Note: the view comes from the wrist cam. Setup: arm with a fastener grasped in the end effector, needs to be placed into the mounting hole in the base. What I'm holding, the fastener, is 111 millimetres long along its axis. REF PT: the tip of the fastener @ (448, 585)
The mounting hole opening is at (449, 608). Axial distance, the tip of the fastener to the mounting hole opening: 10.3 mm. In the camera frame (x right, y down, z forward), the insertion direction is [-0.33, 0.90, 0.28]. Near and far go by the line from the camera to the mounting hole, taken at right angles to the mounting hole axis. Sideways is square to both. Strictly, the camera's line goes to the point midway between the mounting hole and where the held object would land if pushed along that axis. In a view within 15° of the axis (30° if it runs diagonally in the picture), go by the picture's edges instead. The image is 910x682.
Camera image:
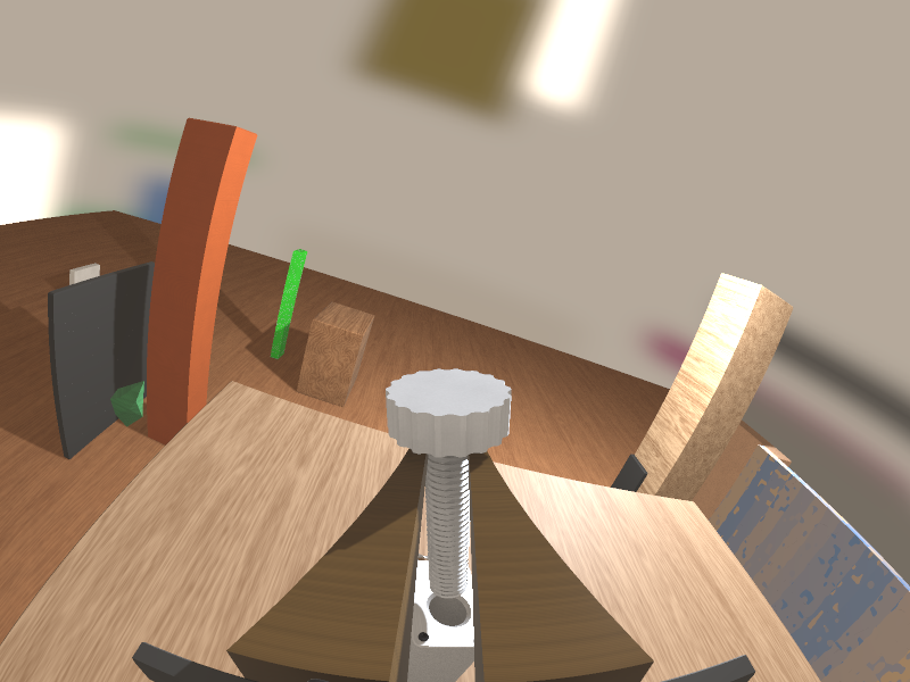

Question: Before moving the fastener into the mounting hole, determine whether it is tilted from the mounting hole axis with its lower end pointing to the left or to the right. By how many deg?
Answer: 18.2 degrees right
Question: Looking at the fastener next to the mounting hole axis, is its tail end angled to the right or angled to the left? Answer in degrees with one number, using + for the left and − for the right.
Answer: 18.2
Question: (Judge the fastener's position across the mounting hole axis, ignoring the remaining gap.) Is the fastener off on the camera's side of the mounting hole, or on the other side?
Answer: the other side
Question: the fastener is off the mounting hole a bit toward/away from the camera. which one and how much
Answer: away, 5.2 mm
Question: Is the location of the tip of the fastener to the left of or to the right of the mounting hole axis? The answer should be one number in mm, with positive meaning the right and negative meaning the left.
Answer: -6.7
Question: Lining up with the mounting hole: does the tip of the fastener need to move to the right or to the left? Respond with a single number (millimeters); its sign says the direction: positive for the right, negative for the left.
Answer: 6.7
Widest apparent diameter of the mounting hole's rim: 39 px
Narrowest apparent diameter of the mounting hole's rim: 29 px
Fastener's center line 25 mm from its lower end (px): (448, 552)
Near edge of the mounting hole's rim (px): (441, 621)
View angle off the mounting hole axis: 39.1 degrees
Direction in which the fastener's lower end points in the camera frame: [-0.01, 0.97, 0.26]
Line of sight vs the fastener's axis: 40.6 degrees
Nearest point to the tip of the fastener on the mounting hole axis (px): (455, 597)
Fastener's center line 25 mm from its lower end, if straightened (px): (465, 556)
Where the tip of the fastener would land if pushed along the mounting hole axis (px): (441, 596)
